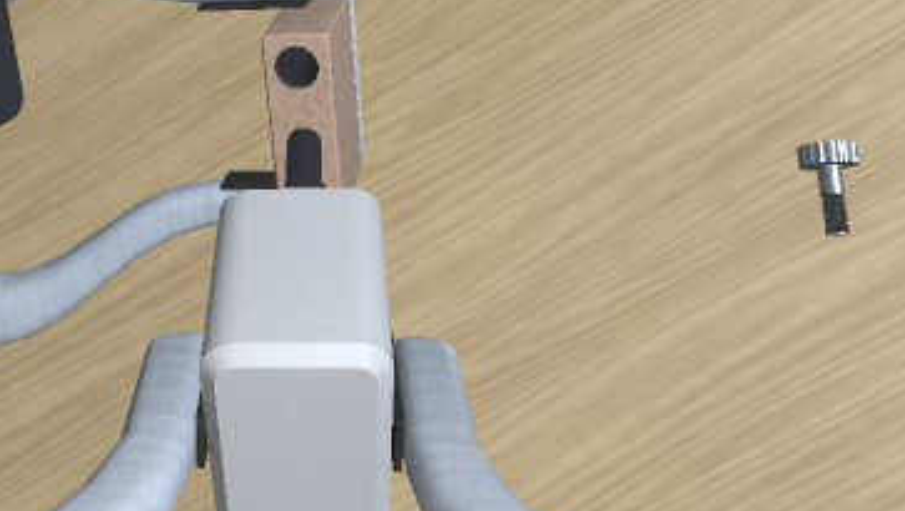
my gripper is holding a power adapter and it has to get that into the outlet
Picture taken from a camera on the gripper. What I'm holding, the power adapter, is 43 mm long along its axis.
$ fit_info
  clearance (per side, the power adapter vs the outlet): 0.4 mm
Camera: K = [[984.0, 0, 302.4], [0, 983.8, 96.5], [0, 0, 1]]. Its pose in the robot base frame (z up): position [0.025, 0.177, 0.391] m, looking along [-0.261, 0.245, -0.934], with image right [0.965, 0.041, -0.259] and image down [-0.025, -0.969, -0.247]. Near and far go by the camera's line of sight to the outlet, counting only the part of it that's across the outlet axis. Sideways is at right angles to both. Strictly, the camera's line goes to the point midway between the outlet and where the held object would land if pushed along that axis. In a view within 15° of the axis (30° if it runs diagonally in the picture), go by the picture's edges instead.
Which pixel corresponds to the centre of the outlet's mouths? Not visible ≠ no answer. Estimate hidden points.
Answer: [302, 133]
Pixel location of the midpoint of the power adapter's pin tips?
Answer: [305, 197]
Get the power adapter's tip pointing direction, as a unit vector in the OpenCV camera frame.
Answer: [0.02, -0.55, 0.83]
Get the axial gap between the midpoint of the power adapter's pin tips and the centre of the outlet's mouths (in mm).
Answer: 5.4 mm
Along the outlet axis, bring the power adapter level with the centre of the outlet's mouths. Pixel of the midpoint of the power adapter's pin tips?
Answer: [312, 179]
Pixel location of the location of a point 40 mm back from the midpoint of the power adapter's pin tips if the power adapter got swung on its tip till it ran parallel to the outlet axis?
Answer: [230, 384]
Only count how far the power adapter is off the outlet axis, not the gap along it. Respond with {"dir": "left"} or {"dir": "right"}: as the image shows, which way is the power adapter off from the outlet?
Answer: {"dir": "right"}
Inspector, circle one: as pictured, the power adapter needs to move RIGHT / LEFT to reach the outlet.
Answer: Left
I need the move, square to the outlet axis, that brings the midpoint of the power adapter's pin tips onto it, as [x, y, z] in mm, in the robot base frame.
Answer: [-0.6, 5.6, 4.0]
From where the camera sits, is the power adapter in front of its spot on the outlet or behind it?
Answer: behind
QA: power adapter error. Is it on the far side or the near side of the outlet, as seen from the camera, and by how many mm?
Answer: Far side, 5.8 mm
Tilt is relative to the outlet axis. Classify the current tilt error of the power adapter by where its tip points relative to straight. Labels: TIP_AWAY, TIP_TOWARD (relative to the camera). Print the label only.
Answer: TIP_TOWARD
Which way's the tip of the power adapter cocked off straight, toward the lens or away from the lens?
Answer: Toward
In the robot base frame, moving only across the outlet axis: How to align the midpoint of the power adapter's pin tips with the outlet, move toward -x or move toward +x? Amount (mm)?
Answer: -x, 0.6 mm
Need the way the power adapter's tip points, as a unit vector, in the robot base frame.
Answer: [-0.19, 0.74, -0.65]
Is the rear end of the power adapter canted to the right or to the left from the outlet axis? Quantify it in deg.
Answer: Right, 13°
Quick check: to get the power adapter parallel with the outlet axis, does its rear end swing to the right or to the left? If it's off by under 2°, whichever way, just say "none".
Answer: Left
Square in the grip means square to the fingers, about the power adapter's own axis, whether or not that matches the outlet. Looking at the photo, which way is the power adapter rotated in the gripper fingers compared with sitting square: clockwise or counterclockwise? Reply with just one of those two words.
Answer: counterclockwise
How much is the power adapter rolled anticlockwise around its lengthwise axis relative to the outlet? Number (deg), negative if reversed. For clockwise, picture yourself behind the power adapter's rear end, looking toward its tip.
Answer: -5
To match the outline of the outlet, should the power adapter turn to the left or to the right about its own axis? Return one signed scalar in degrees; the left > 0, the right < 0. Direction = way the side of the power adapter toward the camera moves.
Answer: 5
